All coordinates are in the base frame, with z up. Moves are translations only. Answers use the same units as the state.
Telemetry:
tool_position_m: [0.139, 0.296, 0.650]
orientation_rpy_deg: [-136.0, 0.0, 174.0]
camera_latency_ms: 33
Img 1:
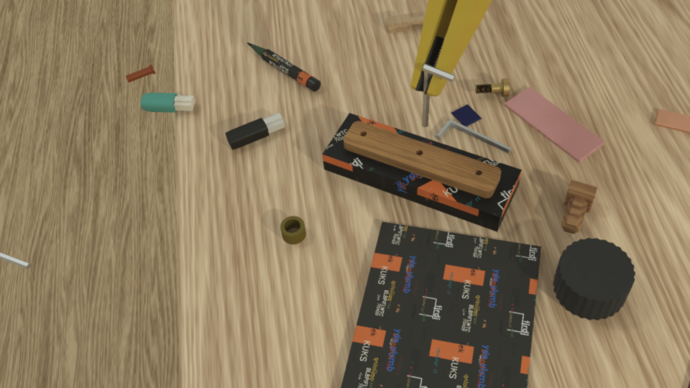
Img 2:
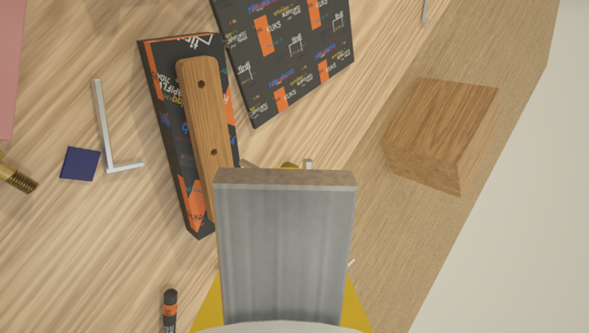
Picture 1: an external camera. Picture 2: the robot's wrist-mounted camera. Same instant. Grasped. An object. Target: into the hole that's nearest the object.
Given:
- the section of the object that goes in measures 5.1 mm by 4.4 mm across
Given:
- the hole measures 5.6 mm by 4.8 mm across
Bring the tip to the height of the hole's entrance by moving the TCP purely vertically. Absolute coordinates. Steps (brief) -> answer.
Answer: Now at [0.139, 0.296, 0.650]
Move by [0.000, 0.000, -0.033]
x: 0.139 + 0.000 = 0.139
y: 0.296 + 0.000 = 0.296
z: 0.650 - 0.033 = 0.617
Answer: [0.139, 0.296, 0.617]
